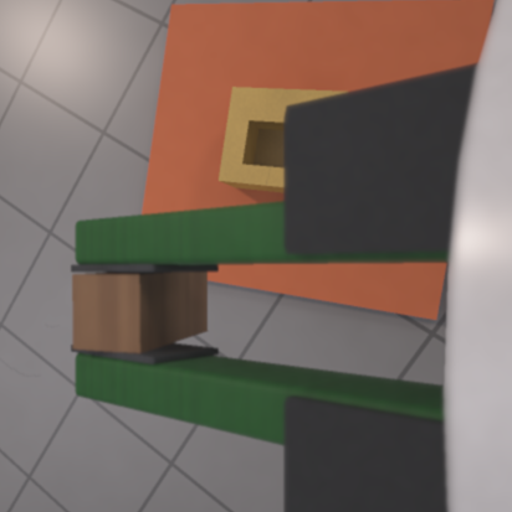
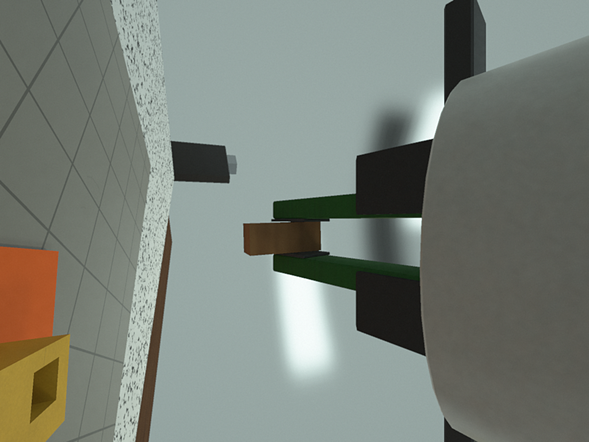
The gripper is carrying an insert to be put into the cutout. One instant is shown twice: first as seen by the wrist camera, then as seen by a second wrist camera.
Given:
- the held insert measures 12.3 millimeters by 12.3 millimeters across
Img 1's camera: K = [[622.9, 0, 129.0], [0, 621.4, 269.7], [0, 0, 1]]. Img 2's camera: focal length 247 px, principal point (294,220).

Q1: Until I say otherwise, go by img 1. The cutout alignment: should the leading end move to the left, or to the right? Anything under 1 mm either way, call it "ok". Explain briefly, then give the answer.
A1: Leading end at (178,300), cutout at (267,143)
Gap along the axis ≈ 61.1 mm
Pushed straight in, it lands at (250,288)
Its miss has a component of 16.7 px to the left
Scale that way ≈ 3.42 px/mm
Offset = 16.7 / 3.42 = 4.9 mm
Answer: right
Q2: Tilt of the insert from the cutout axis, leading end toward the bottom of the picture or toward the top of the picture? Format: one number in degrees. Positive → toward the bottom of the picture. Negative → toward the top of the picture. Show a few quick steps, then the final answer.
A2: Leading end at (178,300)
30 mm back along its center line: (107,312)
If it were straight, that would be at (114,309)
The difference has a component of 2.9 px toward the bottom of the picture
At about 6.21 px/mm, that's 2.9 / 6.21 = 0.5 mm
Its tail end leans asin(0.5 / 30) = 1° that way, so its leading end points toward the top of the picture
Answer: -1
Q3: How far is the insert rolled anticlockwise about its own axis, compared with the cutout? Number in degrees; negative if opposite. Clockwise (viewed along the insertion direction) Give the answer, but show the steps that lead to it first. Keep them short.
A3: Across its leading end, its midline runs from (178,269) to (179,330)
Matched to the cutout, that would run from (183,270) to (174,329)
So it's rolled about 9° anticlockwise
Answer: 9
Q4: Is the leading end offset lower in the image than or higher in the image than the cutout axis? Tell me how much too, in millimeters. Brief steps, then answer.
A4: Leading end at (178,300), cutout at (267,143)
Gap along the axis ≈ 61.1 mm
Pushed straight in, it lands at (250,288)
Its miss has a component of 144.5 px toward the bottom of the picture
Scale that way ≈ 3.43 px/mm
Offset = 144.5 / 3.43 = 42.1 mm
Answer: lower, 42.1 mm
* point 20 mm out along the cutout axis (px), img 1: (250,130)
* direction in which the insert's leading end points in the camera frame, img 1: [0.46, -0.02, 0.89]
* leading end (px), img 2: (246,238)
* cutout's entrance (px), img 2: (45,387)
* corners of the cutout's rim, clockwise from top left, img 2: (33,372), (59,356), (56,399), (29,424)
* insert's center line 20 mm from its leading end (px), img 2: (292,236)
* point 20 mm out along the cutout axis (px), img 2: (124,372)
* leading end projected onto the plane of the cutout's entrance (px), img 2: (53,245)
